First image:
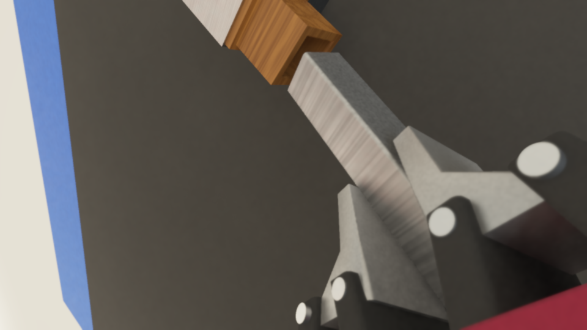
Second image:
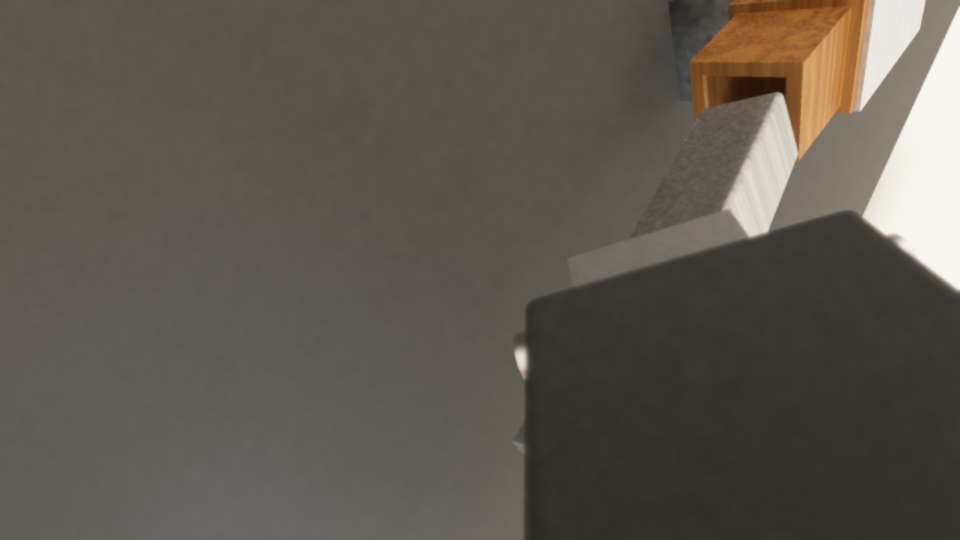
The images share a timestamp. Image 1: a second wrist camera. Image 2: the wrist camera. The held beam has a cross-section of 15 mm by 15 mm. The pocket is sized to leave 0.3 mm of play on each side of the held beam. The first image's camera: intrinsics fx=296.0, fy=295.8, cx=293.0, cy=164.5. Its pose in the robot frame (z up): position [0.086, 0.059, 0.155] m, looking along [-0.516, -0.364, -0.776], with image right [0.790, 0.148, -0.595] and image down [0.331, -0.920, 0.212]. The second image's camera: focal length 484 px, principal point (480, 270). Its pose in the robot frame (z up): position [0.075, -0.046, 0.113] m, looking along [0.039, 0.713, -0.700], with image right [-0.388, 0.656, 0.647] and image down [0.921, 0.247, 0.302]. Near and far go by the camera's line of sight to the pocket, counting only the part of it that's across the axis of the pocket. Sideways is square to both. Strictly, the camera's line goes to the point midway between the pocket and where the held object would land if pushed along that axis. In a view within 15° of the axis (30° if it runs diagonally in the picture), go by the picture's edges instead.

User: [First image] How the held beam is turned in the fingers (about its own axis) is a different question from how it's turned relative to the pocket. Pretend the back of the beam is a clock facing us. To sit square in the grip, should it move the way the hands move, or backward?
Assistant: It should move the way the hands move, 11°.

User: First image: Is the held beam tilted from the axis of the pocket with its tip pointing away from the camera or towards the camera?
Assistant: Away

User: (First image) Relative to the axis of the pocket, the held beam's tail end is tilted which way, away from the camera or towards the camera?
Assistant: Towards

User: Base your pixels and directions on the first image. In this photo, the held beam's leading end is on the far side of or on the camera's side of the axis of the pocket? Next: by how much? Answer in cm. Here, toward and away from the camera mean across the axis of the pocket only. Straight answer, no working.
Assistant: 0.41 cm to the camera's side

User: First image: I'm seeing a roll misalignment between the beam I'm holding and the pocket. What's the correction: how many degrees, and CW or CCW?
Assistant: 12° CW

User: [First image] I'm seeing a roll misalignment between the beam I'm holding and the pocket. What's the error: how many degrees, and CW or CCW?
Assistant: 12° CCW

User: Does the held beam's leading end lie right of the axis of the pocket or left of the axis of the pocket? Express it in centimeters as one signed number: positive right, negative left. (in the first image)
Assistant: -0.15

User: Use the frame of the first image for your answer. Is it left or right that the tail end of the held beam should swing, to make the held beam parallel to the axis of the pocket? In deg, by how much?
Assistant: 3° right

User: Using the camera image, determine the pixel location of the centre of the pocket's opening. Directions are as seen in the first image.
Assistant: (307, 59)

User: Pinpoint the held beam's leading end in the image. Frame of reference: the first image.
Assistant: (313, 72)

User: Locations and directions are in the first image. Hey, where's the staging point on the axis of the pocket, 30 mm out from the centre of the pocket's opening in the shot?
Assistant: (366, 121)

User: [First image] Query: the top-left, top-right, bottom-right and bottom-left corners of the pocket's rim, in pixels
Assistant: (307, 36), (332, 42), (307, 78), (281, 77)

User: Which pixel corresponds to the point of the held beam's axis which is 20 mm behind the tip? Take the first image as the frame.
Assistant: (348, 115)

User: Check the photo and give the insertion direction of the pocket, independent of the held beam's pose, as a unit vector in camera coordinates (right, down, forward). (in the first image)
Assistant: [-0.61, -0.75, 0.26]

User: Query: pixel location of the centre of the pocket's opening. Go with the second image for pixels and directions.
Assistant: (743, 111)

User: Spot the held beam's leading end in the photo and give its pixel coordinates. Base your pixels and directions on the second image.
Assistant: (748, 132)

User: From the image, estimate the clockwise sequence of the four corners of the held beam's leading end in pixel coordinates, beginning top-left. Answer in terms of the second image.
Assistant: (700, 109), (782, 91), (799, 157), (721, 167)

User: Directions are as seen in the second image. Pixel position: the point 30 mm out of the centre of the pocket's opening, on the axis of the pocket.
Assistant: (667, 200)

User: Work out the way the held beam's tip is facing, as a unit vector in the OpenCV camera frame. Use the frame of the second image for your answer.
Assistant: [0.53, -0.72, 0.44]

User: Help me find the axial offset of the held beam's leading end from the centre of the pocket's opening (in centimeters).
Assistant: 0.69

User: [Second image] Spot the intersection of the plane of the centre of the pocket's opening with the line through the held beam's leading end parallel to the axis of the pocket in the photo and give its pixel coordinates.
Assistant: (764, 113)

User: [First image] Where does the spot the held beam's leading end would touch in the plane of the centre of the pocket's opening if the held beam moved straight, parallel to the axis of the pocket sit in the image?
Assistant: (300, 58)

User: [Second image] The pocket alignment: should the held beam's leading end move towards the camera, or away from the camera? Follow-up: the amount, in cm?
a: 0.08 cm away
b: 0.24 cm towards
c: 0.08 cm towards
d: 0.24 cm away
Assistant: d

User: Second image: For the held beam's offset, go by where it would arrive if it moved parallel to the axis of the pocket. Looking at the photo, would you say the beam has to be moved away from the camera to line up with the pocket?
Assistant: Yes
